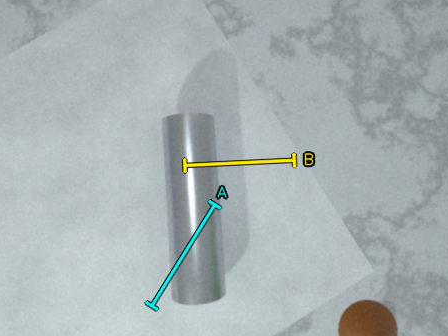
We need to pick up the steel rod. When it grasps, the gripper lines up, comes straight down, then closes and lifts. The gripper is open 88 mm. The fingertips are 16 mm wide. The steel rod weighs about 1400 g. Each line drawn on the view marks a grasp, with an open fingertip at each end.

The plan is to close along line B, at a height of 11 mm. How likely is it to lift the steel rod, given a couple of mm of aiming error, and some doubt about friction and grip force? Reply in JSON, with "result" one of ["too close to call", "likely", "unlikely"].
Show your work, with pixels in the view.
Open fingertips: (184, 165) and (294, 160)
Way in: a finger hits the steel rod at (179, 152).
Answer: {"result": "unlikely"}
